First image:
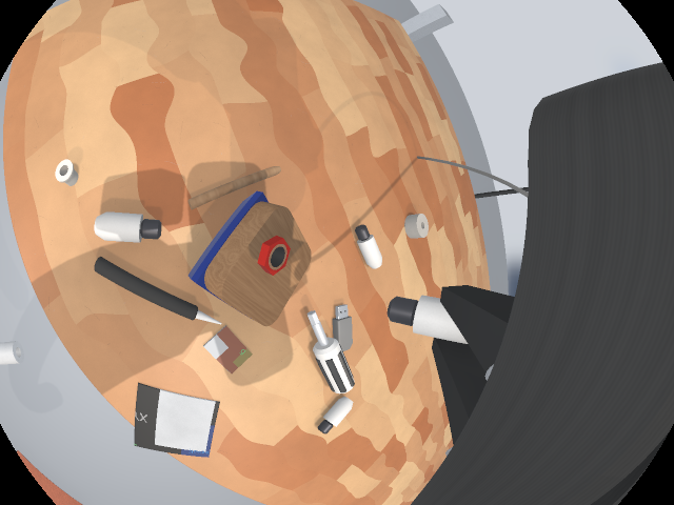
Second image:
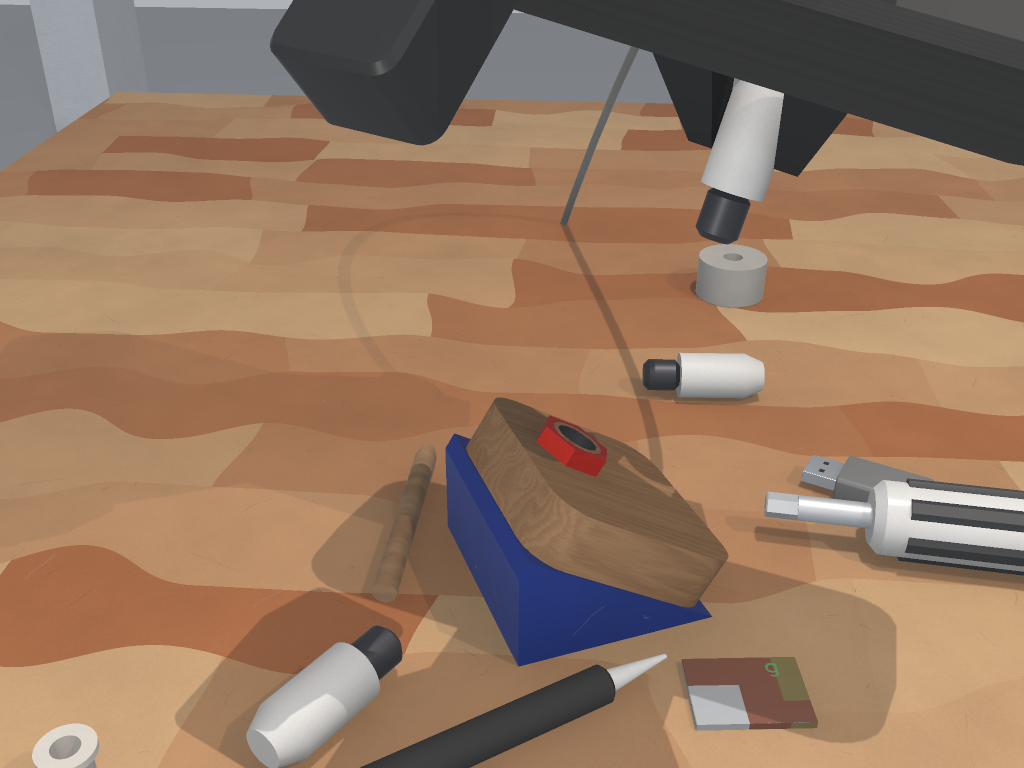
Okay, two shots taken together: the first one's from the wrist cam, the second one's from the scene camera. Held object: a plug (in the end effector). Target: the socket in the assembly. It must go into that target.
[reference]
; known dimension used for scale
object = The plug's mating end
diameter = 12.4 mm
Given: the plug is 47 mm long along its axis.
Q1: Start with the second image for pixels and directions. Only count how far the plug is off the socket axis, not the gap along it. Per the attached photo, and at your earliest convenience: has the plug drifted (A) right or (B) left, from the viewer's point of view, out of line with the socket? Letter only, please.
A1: A

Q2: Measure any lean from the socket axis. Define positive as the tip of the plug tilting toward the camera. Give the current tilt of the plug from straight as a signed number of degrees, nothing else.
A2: -4.3

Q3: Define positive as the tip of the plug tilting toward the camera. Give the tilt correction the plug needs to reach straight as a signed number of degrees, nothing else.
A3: 4.3

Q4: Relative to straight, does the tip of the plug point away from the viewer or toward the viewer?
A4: away

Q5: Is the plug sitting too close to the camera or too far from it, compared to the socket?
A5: Too close

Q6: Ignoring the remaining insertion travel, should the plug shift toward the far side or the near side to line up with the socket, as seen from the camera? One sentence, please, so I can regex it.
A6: It should shift toward the far side.

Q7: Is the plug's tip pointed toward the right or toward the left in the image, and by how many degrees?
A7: Toward the right, 12.7°

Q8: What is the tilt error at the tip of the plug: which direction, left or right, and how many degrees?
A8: Right, 12.7°

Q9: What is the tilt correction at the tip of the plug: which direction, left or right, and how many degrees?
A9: Left, 12.7°
